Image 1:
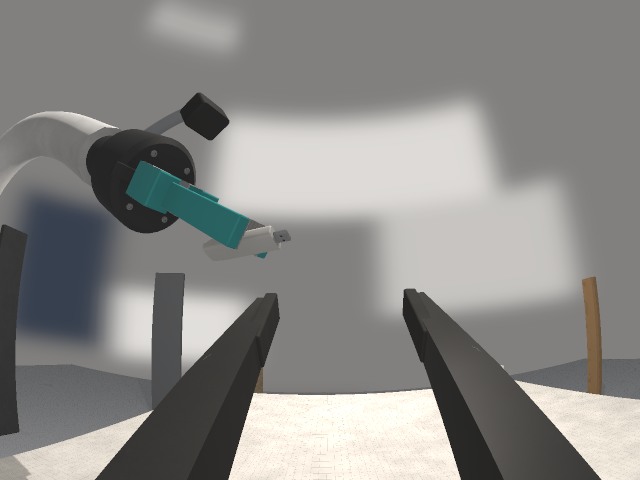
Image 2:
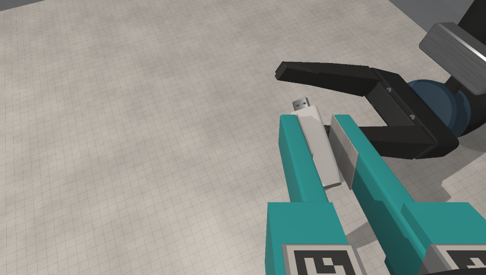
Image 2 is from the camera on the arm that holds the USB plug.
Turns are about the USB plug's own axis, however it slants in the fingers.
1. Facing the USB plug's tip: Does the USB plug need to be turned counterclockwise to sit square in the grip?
yes
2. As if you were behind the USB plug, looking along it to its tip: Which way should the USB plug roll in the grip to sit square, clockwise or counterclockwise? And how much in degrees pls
19 deg clockwise
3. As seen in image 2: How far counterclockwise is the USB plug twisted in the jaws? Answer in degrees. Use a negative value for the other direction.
19
